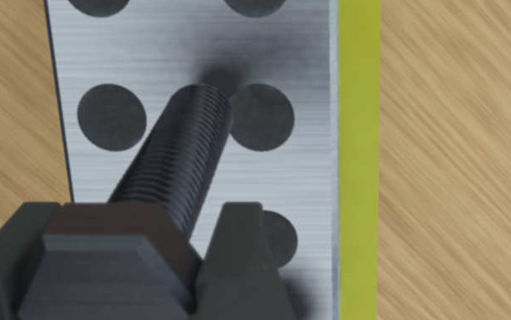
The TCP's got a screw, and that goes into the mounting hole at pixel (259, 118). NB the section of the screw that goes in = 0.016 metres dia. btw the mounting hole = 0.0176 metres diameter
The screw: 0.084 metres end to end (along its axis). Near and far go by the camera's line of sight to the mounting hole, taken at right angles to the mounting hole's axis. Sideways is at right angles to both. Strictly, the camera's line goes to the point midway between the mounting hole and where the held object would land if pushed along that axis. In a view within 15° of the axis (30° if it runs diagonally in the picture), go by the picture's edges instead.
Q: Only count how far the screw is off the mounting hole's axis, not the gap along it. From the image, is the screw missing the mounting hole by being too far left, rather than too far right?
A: Yes

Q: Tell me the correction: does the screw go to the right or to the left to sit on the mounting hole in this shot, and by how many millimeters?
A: To the right, 12.8 millimeters

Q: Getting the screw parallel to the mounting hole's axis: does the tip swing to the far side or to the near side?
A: far side

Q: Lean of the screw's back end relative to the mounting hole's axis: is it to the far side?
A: yes

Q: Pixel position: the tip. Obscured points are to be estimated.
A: (200, 114)

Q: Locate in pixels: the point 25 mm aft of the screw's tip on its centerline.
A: (180, 156)

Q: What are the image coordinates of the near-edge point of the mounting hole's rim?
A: (276, 88)

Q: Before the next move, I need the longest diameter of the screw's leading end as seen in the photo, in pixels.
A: 63

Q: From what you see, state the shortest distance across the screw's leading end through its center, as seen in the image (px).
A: 57

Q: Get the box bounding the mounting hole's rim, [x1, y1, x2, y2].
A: [225, 83, 294, 151]

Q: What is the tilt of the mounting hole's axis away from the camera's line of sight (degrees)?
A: 15

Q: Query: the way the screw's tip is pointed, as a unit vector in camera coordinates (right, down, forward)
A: [0.01, -0.48, 0.88]

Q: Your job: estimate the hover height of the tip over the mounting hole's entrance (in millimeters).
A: 14.1

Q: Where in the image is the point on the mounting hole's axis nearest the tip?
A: (253, 133)

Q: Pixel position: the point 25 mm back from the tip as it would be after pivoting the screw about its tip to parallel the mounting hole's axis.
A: (180, 144)

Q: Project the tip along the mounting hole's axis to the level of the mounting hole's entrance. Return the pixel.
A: (210, 100)
